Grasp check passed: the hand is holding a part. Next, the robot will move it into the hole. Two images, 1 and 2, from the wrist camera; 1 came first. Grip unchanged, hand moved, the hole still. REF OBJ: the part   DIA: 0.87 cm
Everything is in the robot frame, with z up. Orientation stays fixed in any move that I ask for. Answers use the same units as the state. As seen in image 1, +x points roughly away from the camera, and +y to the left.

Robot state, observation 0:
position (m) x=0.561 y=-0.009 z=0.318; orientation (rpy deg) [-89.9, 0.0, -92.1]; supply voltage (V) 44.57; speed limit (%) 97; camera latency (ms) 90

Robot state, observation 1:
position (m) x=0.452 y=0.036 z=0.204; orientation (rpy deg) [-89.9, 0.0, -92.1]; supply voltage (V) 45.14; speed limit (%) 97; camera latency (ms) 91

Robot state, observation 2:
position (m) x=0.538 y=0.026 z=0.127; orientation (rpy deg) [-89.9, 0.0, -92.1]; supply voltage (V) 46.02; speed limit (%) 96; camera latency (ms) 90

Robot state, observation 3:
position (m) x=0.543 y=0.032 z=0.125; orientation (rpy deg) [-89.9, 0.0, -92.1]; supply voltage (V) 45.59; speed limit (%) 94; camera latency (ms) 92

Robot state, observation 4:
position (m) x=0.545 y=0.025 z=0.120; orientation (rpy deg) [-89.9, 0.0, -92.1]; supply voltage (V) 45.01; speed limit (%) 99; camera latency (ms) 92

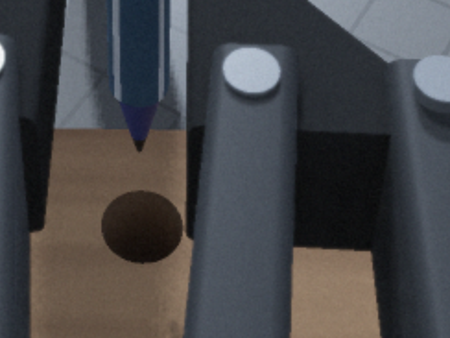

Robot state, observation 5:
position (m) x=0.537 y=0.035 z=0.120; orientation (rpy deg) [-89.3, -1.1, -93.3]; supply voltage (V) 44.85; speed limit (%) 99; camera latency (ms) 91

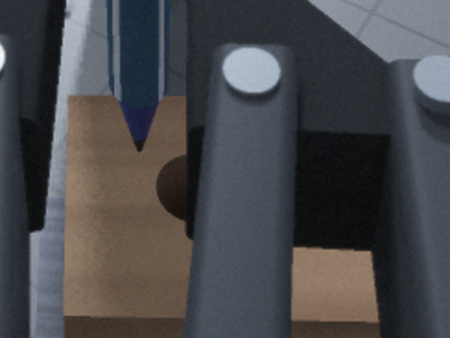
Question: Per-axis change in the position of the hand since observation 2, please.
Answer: x=-0.001 y=0.009 z=-0.007

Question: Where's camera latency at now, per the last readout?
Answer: 91 ms
